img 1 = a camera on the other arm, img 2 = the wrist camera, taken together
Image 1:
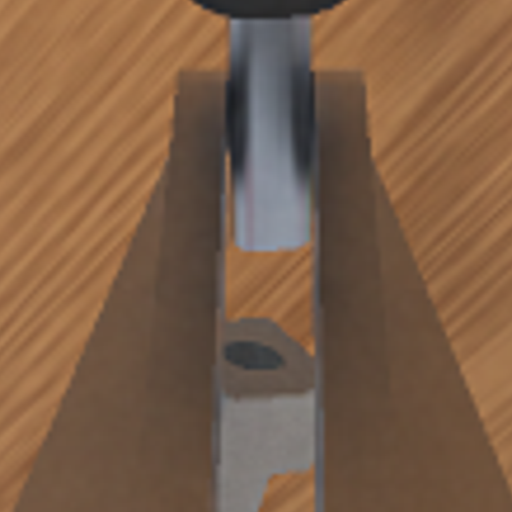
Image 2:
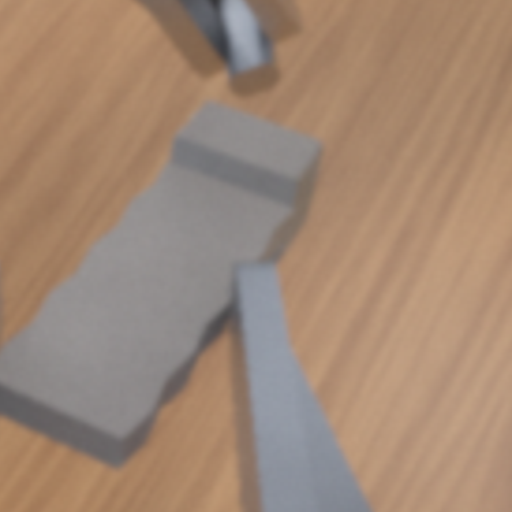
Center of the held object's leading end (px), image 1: [252, 355]
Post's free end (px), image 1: [270, 235]
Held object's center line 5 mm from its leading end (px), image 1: [232, 399]
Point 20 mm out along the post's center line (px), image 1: [271, 400]
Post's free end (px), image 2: [254, 80]
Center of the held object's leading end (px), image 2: [257, 161]
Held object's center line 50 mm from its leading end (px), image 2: [56, 417]
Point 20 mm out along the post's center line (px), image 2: [268, 169]
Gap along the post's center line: 15.5 mm
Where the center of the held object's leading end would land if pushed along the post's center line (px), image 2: [247, 94]
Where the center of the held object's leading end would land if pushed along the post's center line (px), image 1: [250, 225]
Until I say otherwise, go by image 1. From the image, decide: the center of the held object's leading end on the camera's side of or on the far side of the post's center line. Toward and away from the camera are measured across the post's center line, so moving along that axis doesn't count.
Far side
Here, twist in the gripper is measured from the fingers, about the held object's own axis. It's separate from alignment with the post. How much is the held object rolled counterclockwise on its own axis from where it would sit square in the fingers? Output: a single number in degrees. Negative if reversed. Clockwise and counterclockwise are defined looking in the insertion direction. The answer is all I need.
-6
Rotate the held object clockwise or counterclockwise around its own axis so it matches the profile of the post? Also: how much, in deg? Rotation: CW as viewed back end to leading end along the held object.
Counterclockwise, 32°
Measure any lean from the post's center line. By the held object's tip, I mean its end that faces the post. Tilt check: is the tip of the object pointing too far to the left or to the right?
right
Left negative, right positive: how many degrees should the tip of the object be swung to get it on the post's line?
-22°
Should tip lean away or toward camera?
toward
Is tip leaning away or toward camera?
away
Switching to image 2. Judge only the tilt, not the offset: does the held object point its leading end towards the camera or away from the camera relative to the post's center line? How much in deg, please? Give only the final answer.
Away, 6°
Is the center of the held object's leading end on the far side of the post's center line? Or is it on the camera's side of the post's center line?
Far side
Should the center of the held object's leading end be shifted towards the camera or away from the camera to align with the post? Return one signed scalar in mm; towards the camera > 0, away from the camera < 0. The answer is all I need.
1.9
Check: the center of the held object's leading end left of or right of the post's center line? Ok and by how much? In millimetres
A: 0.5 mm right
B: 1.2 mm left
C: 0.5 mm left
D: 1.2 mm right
B
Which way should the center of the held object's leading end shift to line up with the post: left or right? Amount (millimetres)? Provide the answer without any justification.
Right, 1.2 mm
